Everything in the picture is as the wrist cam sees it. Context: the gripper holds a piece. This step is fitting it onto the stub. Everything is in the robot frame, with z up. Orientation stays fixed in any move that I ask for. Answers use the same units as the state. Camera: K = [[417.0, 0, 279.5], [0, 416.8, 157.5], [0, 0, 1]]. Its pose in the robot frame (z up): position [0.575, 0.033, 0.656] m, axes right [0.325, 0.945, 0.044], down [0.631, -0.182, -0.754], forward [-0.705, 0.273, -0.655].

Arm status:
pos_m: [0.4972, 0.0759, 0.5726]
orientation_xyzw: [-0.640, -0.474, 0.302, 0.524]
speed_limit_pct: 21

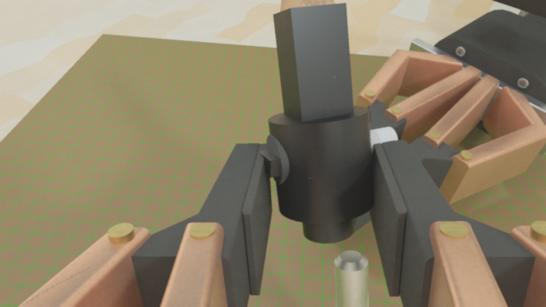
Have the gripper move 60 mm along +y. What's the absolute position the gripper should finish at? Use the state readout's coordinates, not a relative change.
[0.4972, 0.1359, 0.5726]
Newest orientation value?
[-0.640, -0.474, 0.302, 0.524]
